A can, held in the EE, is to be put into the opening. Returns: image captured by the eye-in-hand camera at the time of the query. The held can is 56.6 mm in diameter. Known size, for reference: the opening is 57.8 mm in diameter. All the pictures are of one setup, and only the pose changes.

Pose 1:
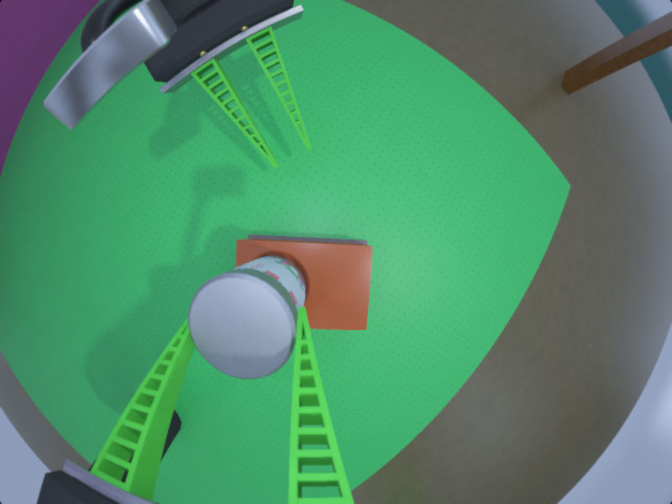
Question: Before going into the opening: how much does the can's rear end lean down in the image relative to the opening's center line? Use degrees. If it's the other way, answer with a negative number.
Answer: 0

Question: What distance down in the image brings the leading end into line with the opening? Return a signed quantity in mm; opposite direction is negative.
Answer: -0.3

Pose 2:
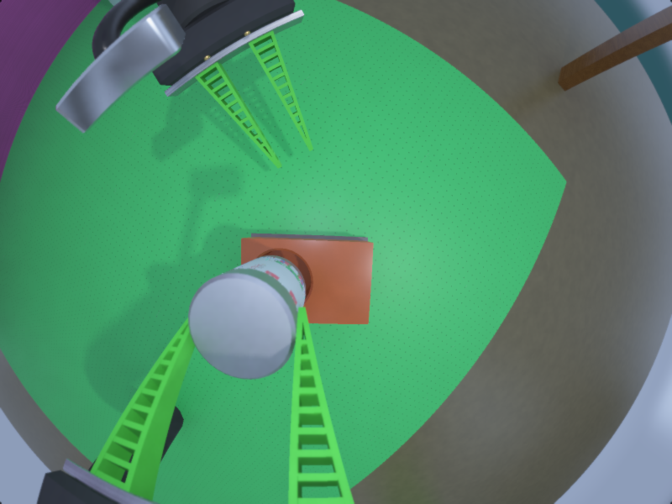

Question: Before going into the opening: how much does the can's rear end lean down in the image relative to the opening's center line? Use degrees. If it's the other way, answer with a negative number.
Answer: 0

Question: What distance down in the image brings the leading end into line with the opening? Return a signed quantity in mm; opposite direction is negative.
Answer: -1.5

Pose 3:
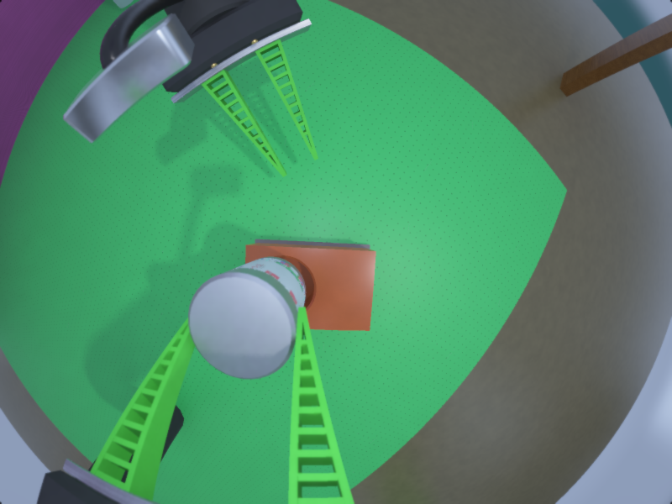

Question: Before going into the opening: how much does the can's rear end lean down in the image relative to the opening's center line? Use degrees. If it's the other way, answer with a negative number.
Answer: -1

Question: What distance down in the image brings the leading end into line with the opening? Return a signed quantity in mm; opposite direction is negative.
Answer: 4.2

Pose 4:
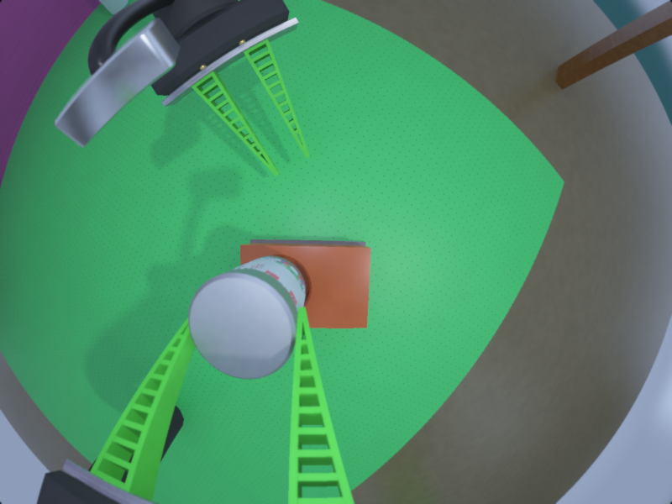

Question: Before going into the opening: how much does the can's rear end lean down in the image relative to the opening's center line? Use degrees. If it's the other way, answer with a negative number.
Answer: 0

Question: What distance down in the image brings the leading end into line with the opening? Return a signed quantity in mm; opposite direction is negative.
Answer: 4.0

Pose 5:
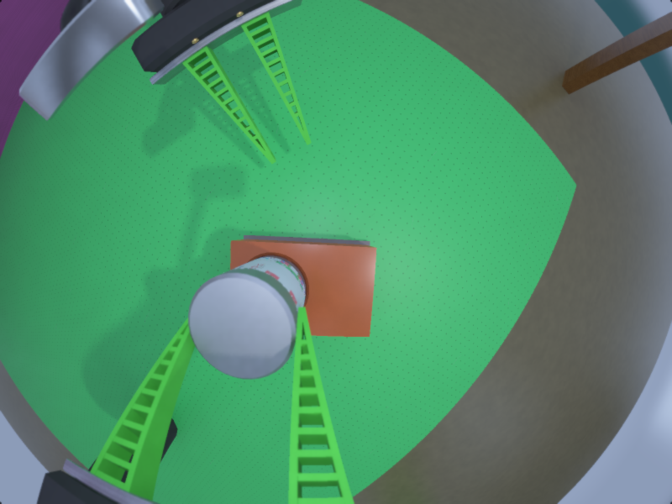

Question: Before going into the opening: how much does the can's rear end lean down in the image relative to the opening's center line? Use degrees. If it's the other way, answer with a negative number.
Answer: 0

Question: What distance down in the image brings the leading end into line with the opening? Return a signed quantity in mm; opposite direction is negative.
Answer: 0.0
